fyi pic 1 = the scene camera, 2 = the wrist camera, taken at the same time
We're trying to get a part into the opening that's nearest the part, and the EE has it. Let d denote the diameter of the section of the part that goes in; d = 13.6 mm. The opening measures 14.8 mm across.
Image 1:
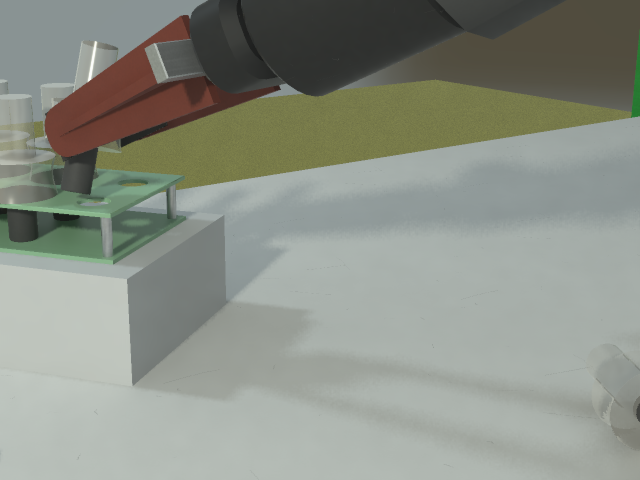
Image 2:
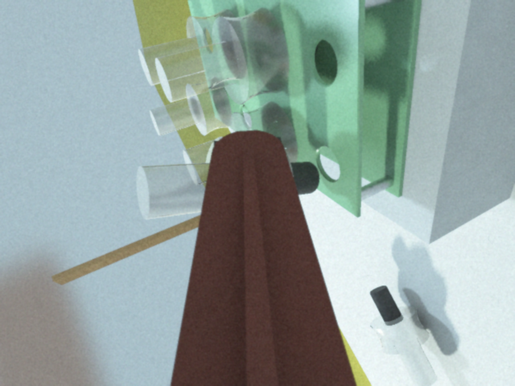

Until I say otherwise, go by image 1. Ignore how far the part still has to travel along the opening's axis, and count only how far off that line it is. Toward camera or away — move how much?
2.9 mm away from the camera.

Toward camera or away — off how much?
2.9 mm toward the camera.

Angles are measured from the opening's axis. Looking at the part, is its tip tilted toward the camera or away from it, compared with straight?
toward

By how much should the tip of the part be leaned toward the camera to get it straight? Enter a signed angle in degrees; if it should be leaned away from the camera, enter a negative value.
-15.1°

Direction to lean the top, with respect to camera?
Toward the camera.

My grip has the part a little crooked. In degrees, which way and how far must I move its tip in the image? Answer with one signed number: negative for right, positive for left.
-12.8°

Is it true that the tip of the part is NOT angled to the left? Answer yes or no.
no

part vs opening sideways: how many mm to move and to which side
8.0 mm, right
